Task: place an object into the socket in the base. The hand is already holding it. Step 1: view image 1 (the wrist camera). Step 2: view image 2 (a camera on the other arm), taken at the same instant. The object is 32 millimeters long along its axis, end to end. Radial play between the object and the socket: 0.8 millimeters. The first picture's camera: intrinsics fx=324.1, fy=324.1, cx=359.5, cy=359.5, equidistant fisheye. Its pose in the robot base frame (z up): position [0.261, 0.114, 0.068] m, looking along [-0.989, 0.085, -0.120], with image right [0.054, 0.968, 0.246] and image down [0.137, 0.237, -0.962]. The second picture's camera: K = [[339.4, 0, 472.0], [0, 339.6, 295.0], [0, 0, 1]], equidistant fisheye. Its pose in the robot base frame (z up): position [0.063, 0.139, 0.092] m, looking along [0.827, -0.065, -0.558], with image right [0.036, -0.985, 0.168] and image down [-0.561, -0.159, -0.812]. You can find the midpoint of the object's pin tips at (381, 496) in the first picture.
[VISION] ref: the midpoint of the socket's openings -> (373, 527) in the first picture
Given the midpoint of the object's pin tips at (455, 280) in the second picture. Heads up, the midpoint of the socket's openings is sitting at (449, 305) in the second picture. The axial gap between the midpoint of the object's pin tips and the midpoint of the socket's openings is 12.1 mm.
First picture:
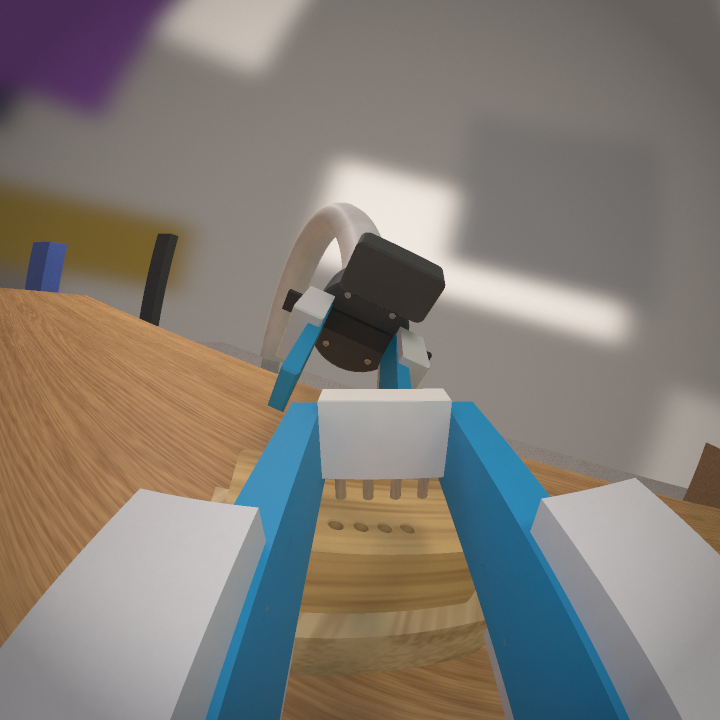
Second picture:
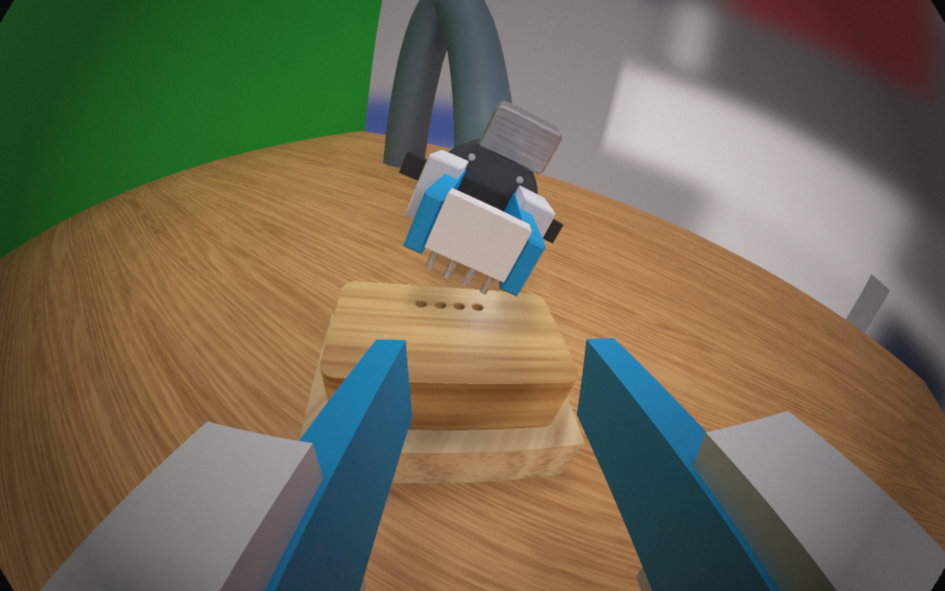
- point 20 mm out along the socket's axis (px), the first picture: (391, 473)
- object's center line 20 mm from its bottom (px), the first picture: (383, 437)
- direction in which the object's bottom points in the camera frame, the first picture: [0.01, 0.97, 0.23]
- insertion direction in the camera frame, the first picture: [-0.25, 0.96, 0.12]
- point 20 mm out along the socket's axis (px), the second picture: (456, 263)
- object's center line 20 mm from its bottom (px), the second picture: (477, 237)
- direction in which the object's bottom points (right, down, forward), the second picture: [-0.42, 0.79, 0.44]
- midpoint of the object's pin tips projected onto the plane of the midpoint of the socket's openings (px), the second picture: (451, 304)
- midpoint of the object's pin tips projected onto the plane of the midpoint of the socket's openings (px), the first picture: (371, 527)
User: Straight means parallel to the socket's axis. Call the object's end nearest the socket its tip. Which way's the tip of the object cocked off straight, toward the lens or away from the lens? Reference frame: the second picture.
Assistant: Toward
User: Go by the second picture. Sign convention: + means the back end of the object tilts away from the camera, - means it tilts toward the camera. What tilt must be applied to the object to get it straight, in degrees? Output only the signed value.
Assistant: -6
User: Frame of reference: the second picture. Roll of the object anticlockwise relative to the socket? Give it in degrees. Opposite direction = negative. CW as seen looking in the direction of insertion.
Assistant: -13
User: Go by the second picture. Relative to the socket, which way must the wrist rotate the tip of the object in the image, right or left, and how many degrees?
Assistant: Right, 15 degrees
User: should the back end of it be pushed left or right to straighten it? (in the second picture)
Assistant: left
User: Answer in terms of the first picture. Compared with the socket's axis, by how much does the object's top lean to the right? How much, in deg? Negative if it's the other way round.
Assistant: -13
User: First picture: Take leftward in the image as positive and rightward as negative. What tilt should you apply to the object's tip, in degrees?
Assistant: 13°
